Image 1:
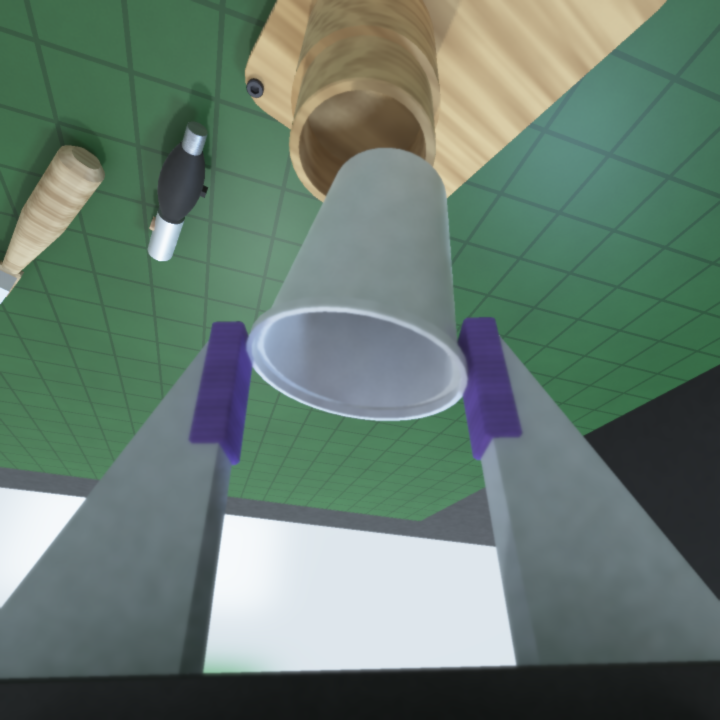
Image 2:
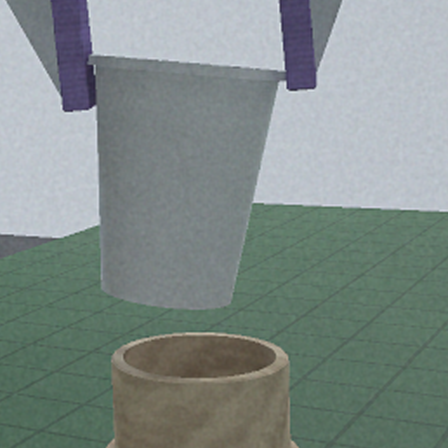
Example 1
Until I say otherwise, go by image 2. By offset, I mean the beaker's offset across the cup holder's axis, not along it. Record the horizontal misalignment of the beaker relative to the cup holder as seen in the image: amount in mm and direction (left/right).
6.3 mm left
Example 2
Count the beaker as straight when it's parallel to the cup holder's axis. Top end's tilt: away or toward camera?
away
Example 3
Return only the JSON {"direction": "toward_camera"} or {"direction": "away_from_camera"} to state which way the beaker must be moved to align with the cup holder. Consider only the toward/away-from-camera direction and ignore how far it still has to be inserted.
{"direction": "toward_camera"}
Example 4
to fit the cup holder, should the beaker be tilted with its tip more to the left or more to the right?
right
